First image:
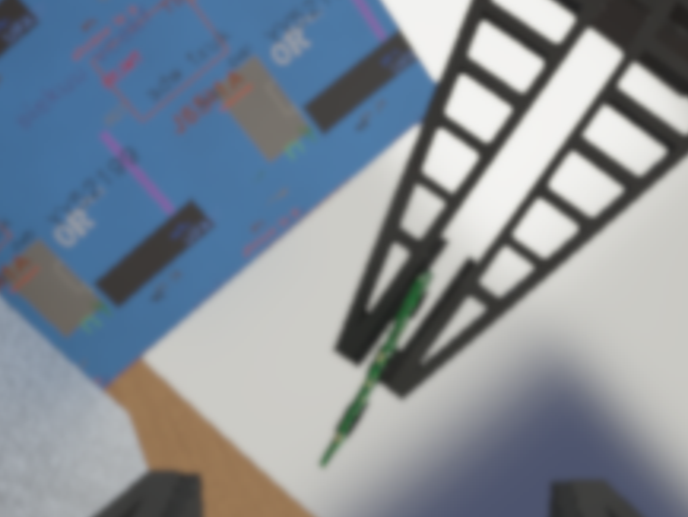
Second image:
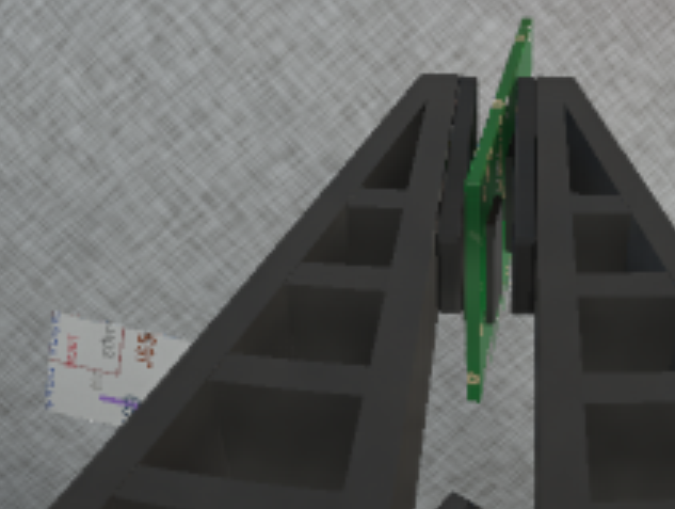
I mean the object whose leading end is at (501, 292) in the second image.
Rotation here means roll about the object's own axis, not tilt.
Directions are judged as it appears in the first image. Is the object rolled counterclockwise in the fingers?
Yes

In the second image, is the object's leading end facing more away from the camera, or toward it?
Away

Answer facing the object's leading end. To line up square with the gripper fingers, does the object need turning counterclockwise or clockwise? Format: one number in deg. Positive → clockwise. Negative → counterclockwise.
7

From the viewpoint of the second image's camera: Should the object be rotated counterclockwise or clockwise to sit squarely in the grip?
Counterclockwise
